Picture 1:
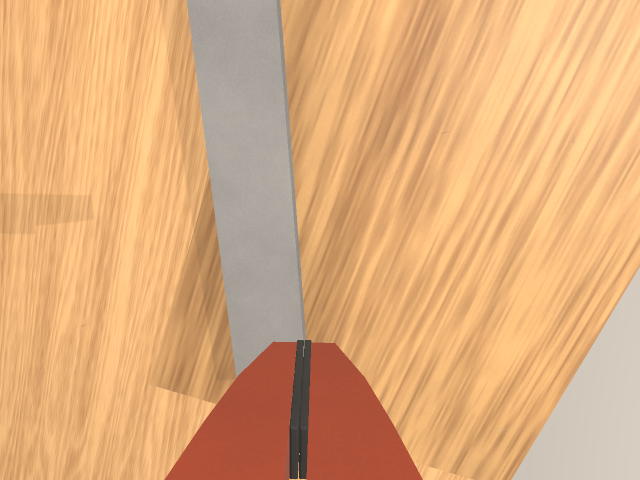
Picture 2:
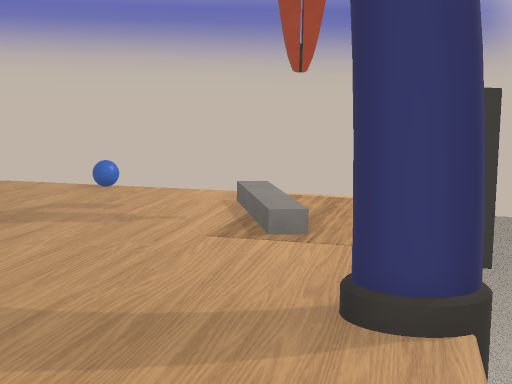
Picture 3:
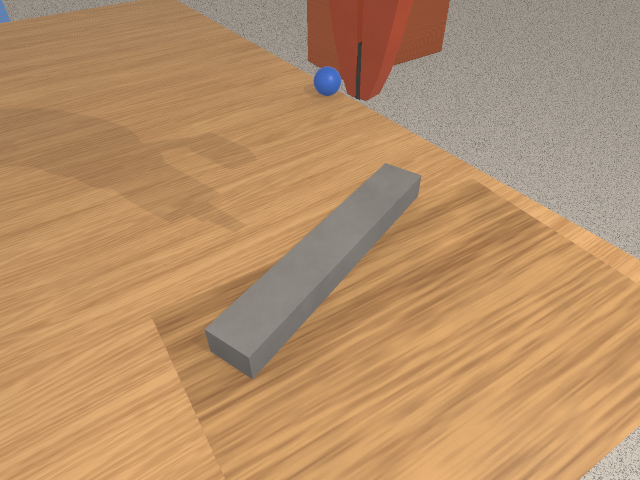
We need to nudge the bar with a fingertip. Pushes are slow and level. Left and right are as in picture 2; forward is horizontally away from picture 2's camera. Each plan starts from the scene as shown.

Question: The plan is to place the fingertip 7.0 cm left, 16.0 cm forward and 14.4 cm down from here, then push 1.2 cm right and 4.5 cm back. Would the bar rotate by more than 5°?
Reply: No.

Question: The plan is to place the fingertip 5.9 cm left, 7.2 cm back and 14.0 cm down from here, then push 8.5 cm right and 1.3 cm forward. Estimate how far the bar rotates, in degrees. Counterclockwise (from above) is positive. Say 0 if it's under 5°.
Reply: 30

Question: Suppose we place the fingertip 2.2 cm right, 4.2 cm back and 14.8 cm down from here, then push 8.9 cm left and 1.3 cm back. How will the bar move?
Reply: It slides, and turns clockwise by about 35° (seen from above).

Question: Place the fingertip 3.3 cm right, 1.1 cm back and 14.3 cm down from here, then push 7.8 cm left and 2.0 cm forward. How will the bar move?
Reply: It slides, and turns clockwise by about 15° (seen from above).

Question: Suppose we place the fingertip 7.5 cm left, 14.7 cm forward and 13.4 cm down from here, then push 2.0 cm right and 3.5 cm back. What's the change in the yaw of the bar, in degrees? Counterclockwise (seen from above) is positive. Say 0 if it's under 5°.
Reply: 0

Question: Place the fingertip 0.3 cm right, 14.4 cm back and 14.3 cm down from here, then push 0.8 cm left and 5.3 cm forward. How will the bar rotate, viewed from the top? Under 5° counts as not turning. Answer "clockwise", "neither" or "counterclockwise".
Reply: neither

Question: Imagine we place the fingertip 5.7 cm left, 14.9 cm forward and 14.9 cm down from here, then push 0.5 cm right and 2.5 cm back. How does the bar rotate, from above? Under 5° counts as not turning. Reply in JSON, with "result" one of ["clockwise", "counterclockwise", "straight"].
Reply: {"result": "straight"}
